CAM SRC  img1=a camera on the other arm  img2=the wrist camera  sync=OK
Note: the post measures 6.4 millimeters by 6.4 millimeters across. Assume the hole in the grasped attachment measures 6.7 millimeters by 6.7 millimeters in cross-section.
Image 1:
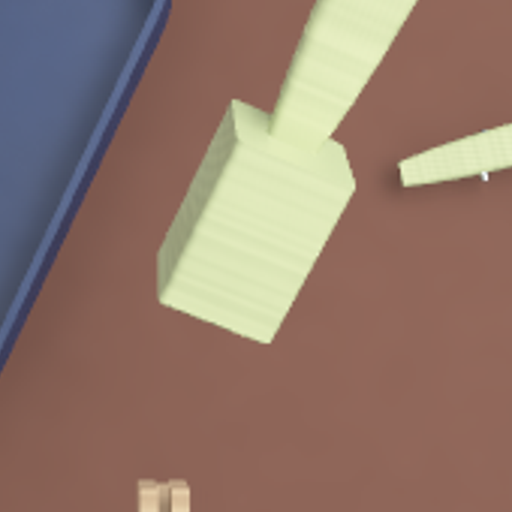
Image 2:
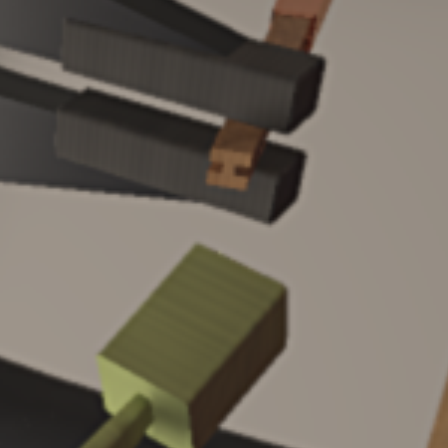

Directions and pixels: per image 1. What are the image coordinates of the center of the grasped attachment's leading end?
[211, 298]
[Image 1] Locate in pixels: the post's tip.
[163, 484]
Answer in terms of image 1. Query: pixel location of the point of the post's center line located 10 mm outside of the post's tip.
[163, 410]
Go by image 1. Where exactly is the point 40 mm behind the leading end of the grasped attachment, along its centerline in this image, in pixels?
[353, 23]
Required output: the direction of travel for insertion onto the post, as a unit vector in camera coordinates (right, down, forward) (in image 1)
[0.00, 0.99, 0.17]
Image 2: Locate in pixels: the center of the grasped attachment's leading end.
[242, 294]
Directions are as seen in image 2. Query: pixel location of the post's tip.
[228, 169]
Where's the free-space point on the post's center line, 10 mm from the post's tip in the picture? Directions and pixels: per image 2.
[214, 199]
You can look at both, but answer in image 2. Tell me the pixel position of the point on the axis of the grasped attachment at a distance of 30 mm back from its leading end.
[119, 437]
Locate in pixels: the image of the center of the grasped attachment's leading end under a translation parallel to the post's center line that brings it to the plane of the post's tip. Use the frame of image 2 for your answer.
[273, 215]
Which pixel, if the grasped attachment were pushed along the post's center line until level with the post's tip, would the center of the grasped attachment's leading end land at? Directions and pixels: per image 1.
[208, 472]
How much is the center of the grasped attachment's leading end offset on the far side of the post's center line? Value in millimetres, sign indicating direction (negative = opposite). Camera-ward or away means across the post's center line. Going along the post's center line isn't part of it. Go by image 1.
8.8
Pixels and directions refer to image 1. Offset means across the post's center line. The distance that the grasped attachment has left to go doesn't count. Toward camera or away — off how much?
8.8 mm away from the camera.
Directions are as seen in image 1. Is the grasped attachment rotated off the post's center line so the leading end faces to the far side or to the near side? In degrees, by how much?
far side, 21°
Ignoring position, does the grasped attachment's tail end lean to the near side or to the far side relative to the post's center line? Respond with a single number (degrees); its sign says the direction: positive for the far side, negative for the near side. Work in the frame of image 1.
-21
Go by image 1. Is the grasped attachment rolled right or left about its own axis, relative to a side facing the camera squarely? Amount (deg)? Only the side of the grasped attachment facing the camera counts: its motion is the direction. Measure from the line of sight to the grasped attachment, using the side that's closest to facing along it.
right, 13°
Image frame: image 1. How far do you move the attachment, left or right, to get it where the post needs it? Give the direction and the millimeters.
6.1 mm left
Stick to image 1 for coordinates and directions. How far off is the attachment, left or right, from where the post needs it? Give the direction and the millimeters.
6.1 mm right
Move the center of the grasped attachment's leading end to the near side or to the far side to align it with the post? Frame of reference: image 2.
near side
